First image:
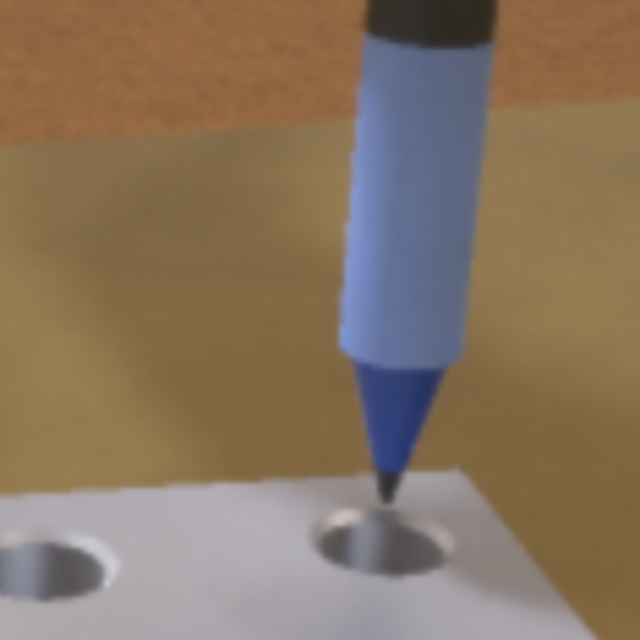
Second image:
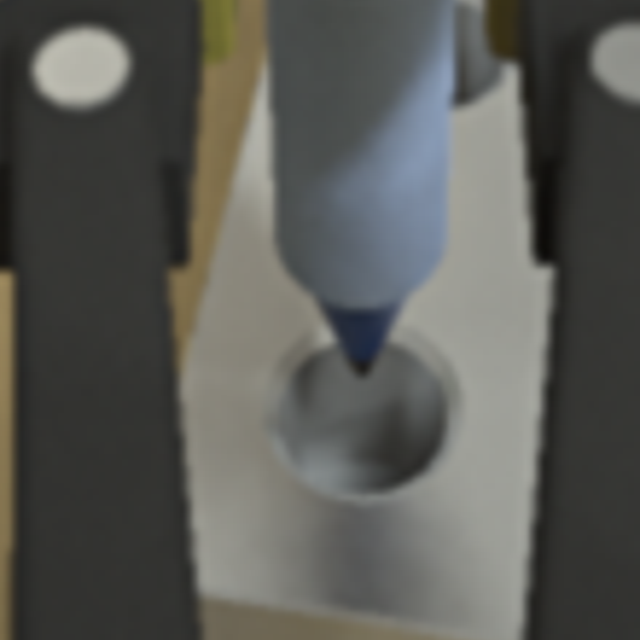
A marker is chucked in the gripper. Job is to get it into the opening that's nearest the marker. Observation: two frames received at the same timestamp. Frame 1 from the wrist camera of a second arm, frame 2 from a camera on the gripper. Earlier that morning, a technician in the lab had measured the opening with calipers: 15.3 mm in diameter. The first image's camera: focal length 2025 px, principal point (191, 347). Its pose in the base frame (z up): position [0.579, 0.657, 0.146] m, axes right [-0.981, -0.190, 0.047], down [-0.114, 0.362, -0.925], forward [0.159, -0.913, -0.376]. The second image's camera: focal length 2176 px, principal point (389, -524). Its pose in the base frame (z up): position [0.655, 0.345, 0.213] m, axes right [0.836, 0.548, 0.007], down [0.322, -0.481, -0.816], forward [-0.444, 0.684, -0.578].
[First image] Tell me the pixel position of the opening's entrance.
(381, 541)
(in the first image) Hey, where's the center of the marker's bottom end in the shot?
(386, 501)
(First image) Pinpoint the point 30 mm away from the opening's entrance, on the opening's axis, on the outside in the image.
(402, 312)
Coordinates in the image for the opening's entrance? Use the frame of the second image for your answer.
(363, 406)
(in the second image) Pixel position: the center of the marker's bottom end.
(361, 371)
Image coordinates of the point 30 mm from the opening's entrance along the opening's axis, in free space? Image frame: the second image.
(363, 196)
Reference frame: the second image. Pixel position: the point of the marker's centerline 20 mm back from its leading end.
(360, 232)
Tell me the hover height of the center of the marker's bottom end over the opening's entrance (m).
0.005
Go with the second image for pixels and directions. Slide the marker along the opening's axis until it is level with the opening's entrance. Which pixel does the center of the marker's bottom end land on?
(361, 406)
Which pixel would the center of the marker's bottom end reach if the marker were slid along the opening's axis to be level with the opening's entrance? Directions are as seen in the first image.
(382, 540)
